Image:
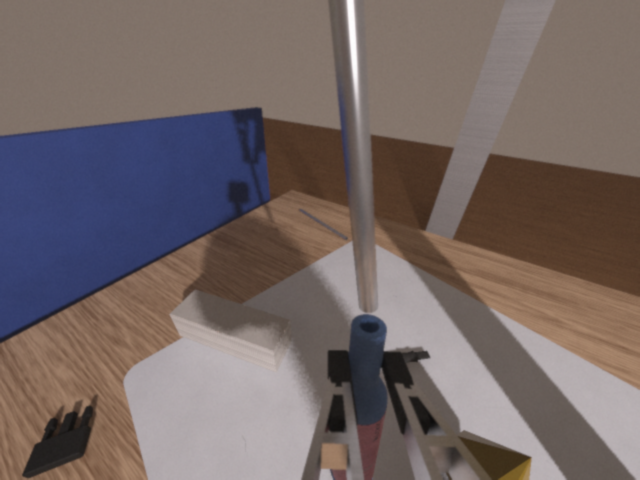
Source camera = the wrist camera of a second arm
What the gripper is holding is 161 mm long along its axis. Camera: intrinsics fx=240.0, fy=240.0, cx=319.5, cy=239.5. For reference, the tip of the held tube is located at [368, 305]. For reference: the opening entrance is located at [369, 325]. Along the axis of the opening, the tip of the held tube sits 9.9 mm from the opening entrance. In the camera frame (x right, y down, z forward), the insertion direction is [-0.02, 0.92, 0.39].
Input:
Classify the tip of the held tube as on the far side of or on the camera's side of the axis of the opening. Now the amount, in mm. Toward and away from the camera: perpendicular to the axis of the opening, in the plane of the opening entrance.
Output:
Far side, 1 mm

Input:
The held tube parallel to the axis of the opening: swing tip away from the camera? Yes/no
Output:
No

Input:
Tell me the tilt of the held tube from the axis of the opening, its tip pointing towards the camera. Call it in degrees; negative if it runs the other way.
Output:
-9

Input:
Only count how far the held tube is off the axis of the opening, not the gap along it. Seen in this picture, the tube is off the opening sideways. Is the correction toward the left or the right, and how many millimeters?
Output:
Toward the right, 1 mm

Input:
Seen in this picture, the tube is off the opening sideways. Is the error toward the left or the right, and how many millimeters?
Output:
Toward the left, 1 mm

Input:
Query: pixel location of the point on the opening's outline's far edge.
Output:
[369, 318]

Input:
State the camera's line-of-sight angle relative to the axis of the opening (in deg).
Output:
49°

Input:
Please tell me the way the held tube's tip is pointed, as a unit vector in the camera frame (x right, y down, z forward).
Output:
[0.15, 0.86, 0.48]

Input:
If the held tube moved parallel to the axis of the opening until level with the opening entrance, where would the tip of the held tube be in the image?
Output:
[366, 323]
